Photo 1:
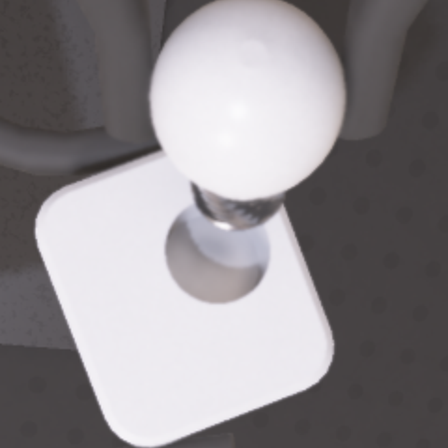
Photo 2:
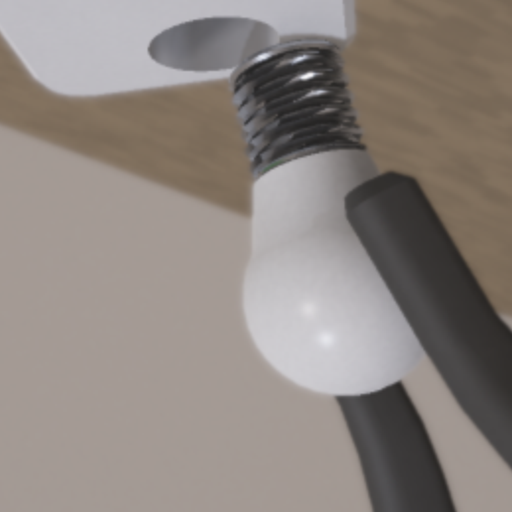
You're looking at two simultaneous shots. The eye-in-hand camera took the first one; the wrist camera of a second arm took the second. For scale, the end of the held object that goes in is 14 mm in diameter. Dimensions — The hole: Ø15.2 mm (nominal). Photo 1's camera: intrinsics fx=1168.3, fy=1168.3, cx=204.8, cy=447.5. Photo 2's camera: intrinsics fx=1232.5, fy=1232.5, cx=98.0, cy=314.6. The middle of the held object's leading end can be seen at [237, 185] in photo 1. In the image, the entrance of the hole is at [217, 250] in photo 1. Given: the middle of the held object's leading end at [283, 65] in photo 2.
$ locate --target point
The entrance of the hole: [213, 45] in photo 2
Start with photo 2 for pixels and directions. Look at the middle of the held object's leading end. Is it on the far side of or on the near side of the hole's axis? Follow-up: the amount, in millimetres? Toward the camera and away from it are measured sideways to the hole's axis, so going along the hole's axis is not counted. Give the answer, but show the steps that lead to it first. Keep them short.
Leading end at [283, 65], hole at [213, 45]
Gap along the axis ≈ 1.1 mm
Pushed straight in, it lands at [282, 56]
Its miss has a component of 18.0 px to the far side
Scale that way ≈ 3.44 px/mm
Offset = 18.0 / 3.44 = 5.2 mm
=> 5.2 mm to the far side
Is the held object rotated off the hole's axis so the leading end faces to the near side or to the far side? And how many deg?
1 degree to the far side
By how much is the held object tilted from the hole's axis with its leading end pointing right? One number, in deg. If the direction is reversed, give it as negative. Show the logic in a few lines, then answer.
Leading end at [283, 65]
30 mm back along its center line: [346, 306]
If it were straight, that would be at [304, 313]
The difference has a component of 42.0 px right
At about 9.01 px/mm, that's 42.0 / 9.01 = 4.7 mm
Its back end leans asin(4.7 / 30) = 9° that way, so its leading end points left
=> -9
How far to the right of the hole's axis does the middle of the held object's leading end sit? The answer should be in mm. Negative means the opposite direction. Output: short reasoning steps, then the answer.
Leading end at [283, 65], hole at [213, 45]
Gap along the axis ≈ 1.1 mm
Pushed straight in, it lands at [282, 56]
Its miss has a component of 68.4 px right
Scale that way ≈ 8.66 px/mm
Offset = 68.4 / 8.66 = 7.9 mm
=> 7.9
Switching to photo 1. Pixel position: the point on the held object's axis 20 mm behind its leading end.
[244, 128]
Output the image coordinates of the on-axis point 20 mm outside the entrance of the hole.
[231, 226]
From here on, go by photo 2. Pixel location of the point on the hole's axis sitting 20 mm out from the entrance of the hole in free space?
[225, 212]
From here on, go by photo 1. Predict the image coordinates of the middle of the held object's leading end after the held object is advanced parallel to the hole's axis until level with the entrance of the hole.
[236, 186]
